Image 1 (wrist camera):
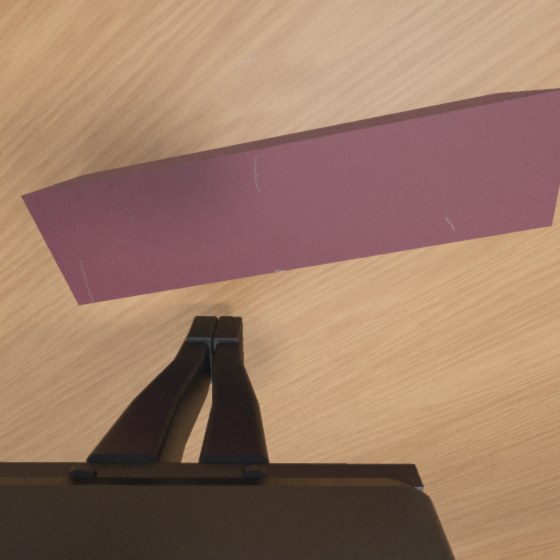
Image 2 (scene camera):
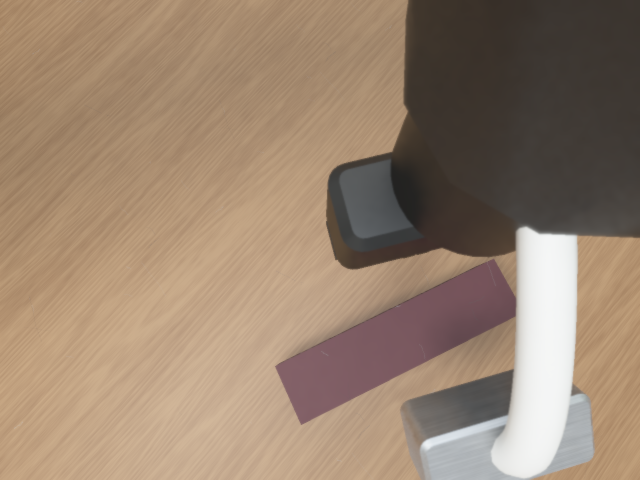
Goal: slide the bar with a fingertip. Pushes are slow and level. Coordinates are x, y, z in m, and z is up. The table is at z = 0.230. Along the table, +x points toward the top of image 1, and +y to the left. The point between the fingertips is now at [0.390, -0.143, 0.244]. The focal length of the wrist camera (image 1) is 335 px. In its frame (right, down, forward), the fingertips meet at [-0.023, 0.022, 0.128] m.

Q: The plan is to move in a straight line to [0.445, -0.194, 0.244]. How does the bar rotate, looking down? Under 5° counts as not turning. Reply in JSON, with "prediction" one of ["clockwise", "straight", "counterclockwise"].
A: {"prediction": "counterclockwise"}

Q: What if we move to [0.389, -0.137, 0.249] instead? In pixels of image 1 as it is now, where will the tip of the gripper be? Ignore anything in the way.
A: [201, 347]

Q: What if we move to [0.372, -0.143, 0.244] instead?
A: [223, 374]
